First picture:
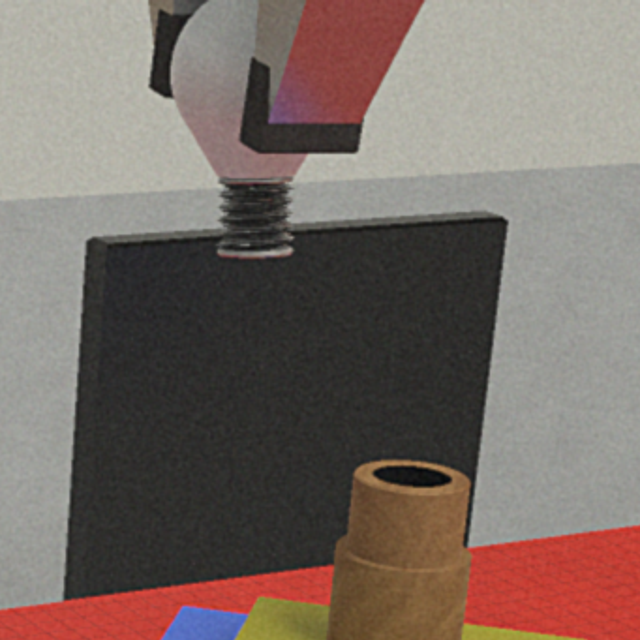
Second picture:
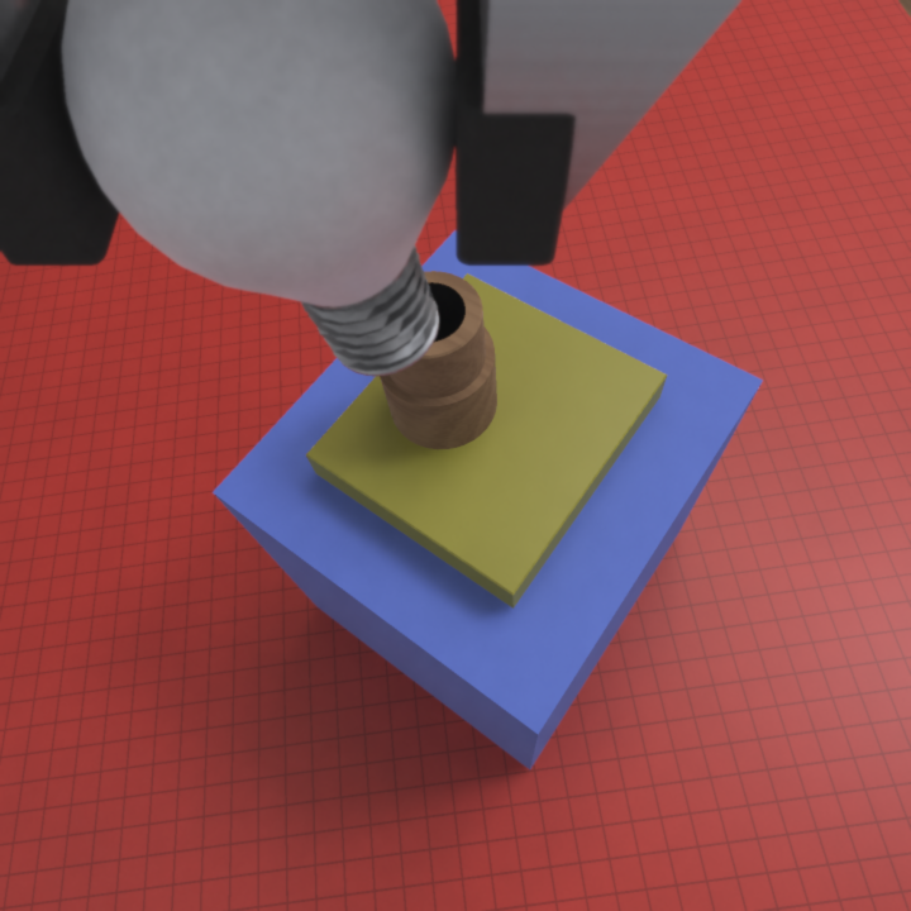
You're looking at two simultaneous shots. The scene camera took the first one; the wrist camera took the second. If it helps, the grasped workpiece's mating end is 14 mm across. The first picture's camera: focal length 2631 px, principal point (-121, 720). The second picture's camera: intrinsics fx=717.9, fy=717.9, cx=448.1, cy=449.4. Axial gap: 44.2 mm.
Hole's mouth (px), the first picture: (412, 476)
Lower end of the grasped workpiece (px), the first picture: (254, 254)
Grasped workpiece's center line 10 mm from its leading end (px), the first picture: (255, 198)
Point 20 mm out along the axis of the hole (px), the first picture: (423, 374)
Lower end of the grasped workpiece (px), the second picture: (385, 330)
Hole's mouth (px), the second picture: (427, 312)
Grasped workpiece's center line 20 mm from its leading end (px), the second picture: (326, 209)
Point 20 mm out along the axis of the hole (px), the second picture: (415, 240)
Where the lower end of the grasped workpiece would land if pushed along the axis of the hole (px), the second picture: (426, 484)
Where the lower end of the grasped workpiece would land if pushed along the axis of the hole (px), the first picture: (234, 489)
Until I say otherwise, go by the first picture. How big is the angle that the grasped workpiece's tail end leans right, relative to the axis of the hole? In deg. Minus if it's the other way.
-4.4
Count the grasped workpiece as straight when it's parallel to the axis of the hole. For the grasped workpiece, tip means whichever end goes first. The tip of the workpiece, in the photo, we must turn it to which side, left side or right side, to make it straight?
left
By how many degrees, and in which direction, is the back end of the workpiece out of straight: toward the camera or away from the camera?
6.0°, away from the camera
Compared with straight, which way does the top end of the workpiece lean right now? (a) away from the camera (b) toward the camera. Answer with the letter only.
a
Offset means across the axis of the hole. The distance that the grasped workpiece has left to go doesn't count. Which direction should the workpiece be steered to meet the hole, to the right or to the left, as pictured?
It should be steered to the right.
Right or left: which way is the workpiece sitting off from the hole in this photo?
left
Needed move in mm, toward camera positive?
-18.8 mm
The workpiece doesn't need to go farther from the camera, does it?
Yes, it does.
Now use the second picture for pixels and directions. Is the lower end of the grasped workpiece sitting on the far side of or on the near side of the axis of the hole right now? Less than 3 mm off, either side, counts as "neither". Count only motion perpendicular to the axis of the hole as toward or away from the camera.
Near side
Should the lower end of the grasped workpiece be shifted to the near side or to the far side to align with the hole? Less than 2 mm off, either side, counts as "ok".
Far side
